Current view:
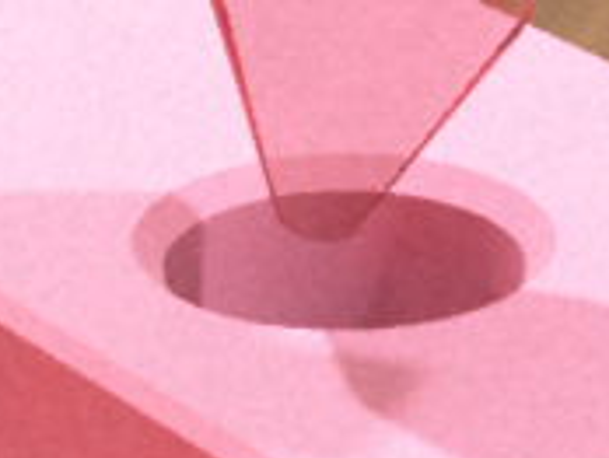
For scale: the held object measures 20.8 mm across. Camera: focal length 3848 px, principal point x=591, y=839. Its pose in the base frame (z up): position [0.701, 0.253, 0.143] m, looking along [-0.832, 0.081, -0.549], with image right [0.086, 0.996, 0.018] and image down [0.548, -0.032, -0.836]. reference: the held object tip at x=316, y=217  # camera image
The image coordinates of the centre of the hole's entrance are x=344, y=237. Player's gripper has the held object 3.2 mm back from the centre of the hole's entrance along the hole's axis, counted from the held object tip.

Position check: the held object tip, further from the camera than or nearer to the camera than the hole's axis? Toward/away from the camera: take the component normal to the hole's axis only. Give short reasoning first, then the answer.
Leading end at x=316, y=217, hole at x=344, y=237
Gap along the axis ≈ 3.2 mm
Pushed straight in, it lands at x=317, y=263
Its miss has a component of 25.3 px nearer to the camera
Scale that way ≈ 6.52 px/mm
Offset = 25.3 / 6.52 = 3.9 mm
Answer: nearer
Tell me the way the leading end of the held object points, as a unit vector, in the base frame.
[-0.21, -0.17, -0.96]
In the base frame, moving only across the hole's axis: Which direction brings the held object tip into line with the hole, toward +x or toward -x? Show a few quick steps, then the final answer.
Move to the right ≈ 1.8 mm, along [0.02, 1.00, 0.00]
Move further from the camera ≈ 3.9 mm, along [-1.00, 0.02, 0.00]
x: 1.8 × 0.02 + 3.9 × -1.0 = -3.9 mm
Answer: -x
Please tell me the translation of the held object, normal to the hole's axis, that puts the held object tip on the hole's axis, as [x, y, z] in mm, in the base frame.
[-3.8, 1.9, 0.0]
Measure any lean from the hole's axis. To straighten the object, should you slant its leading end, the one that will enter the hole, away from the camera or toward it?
toward
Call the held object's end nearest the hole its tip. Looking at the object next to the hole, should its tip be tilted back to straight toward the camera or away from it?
Its tip should be tilted back toward the camera.
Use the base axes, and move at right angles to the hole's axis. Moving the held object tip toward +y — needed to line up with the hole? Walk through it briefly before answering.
Move to the right ≈ 1.8 mm, along [0.02, 1.00, 0.00]
Move further from the camera ≈ 3.9 mm, along [-1.00, 0.02, 0.00]
y: 1.8 × 1.0 + 3.9 × 0.02 = 1.9 mm
Answer: yes
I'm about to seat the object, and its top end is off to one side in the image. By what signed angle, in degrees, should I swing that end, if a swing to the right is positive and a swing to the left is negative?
-10°
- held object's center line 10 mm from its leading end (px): x=341, y=87
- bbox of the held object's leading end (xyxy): [275, 192, 356, 242]
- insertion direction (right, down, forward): [-0.02, 0.84, 0.55]
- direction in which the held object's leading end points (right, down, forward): [-0.21, 0.69, 0.69]
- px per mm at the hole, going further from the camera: 6.4
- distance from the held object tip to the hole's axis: 4.3 mm
